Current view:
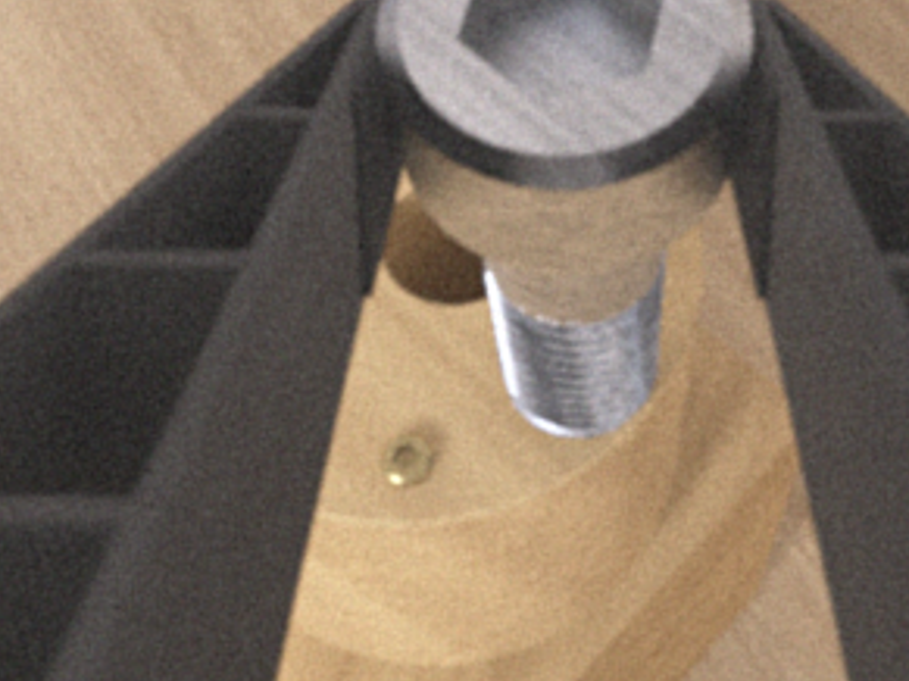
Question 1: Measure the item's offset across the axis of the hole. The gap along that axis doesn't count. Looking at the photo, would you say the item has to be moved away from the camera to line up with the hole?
Yes
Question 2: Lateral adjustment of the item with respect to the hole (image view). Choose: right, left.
Left
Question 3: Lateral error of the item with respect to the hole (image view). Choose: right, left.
Right
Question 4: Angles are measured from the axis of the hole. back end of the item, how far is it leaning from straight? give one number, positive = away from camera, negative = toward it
-5.3°
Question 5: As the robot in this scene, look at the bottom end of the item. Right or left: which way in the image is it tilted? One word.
right
